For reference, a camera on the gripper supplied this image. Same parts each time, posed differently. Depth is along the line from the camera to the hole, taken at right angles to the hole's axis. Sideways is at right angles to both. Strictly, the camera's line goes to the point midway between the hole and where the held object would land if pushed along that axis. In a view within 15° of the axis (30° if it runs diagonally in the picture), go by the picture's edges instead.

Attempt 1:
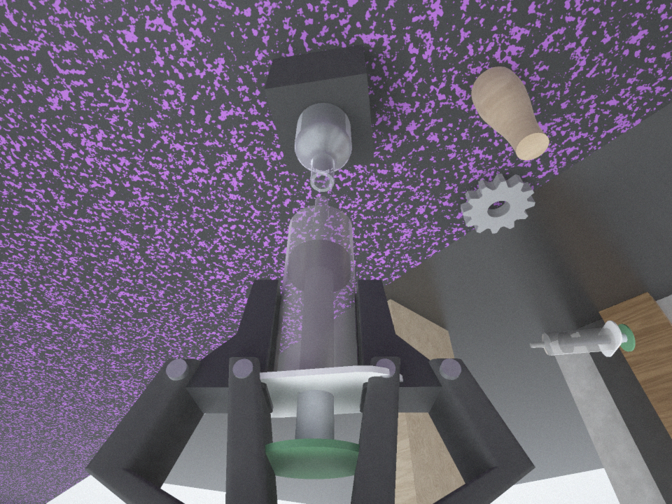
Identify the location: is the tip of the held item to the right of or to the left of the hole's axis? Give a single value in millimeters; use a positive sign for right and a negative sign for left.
0.0

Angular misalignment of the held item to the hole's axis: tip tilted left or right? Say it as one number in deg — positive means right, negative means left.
0

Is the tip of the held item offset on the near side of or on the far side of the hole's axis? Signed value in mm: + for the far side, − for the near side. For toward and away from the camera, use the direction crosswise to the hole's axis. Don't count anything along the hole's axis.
0.0

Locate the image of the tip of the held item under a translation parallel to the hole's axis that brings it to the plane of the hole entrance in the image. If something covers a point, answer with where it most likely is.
(322, 182)

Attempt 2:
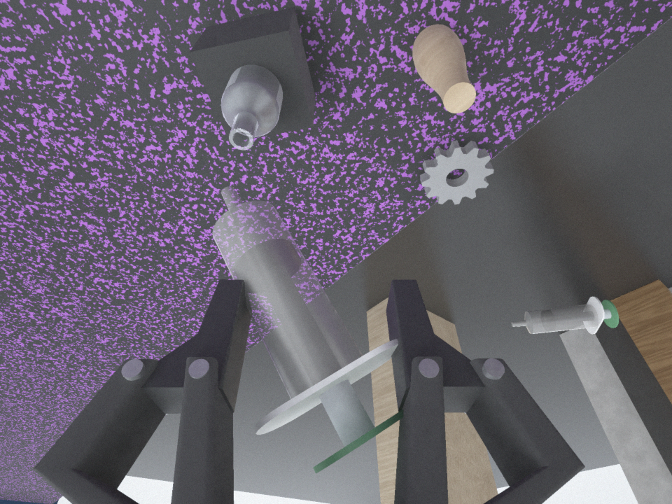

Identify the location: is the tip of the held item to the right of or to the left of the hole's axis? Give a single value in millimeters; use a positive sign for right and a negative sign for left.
0.9

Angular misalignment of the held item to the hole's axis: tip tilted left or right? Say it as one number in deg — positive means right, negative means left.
-32

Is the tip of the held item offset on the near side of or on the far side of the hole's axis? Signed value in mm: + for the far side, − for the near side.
2.0

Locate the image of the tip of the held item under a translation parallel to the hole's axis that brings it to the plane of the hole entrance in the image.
(242, 144)

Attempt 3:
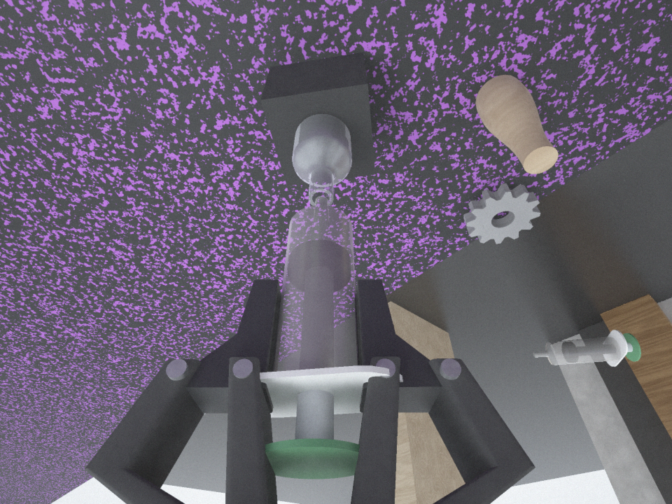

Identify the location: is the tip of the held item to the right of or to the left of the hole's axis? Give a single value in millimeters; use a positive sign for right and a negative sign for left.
0.4

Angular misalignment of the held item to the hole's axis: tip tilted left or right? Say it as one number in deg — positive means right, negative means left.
0

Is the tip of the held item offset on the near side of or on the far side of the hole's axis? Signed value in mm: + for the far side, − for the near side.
-0.1

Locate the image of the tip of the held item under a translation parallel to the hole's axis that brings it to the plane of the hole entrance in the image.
(321, 198)

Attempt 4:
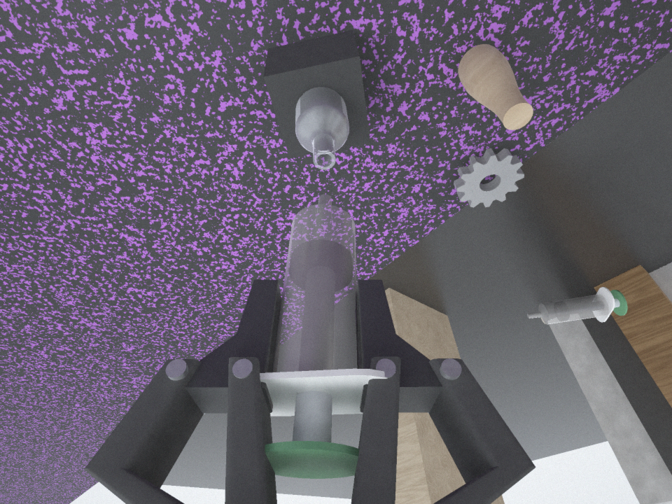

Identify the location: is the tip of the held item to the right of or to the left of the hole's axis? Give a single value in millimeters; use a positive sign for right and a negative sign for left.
-0.8

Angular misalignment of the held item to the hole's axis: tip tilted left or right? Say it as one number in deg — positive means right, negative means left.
4

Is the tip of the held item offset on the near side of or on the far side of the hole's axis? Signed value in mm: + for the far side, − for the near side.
-1.1

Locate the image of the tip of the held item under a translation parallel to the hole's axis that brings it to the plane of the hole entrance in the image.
(322, 158)

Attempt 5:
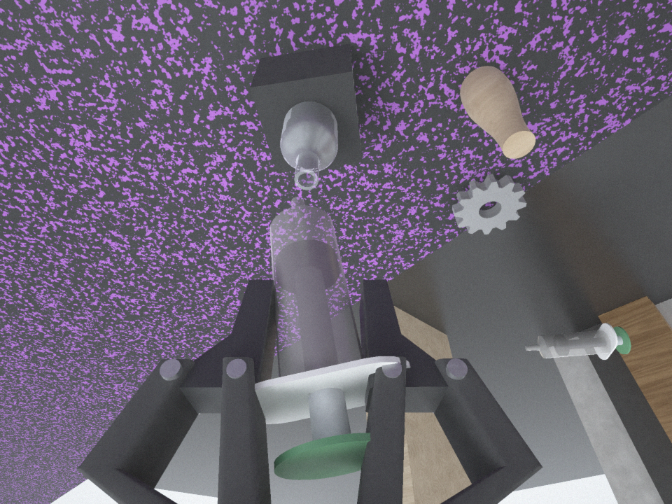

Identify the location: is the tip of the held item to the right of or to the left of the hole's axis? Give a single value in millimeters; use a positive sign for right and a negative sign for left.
-2.7

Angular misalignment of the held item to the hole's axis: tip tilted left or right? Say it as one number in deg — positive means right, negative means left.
-9

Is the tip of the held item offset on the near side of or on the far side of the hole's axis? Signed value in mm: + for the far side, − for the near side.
1.7

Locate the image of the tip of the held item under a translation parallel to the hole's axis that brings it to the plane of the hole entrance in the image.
(299, 182)

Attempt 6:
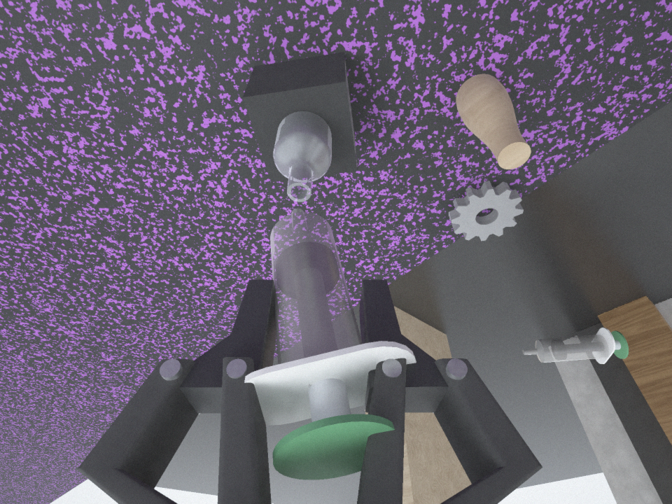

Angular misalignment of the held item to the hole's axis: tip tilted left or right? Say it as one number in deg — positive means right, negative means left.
-8

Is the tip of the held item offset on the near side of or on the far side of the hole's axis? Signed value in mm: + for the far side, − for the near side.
4.4

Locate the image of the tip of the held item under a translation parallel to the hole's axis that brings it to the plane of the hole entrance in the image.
(298, 201)

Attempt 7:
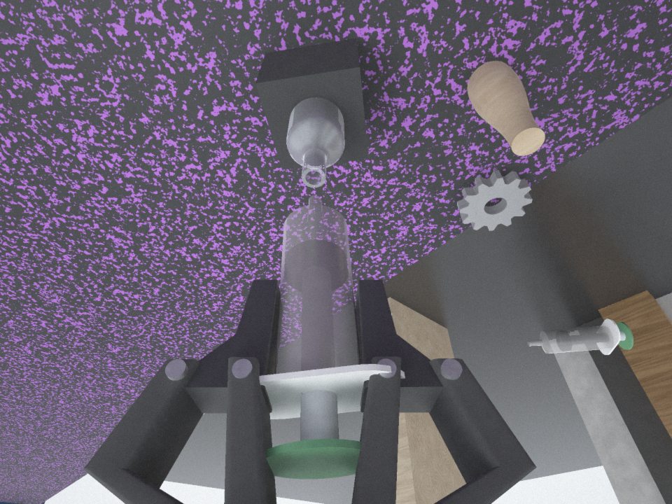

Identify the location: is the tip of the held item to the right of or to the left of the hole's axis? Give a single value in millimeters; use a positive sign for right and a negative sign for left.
0.9

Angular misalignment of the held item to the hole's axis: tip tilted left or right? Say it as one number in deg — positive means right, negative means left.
-2

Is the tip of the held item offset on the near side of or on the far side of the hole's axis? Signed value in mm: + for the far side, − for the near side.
2.4

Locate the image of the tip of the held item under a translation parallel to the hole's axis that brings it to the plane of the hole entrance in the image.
(315, 182)

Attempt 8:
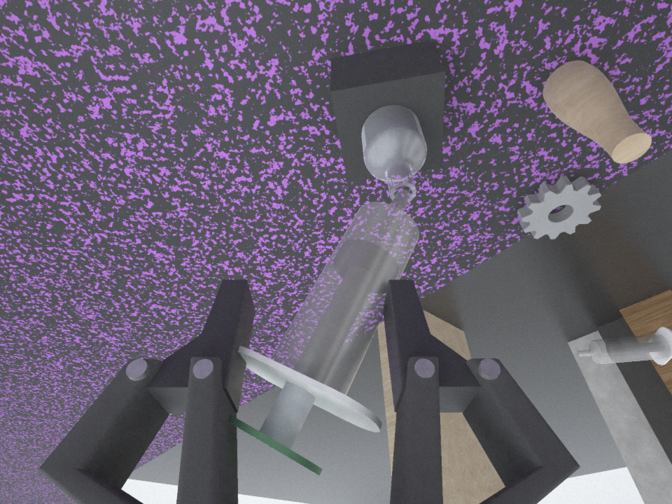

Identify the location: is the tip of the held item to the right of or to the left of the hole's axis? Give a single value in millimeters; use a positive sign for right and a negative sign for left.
0.4

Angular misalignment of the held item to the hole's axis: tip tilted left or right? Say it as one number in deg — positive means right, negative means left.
29

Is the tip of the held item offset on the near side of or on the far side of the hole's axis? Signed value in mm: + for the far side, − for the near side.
-1.1

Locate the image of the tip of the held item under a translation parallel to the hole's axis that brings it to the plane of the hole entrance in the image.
(403, 190)
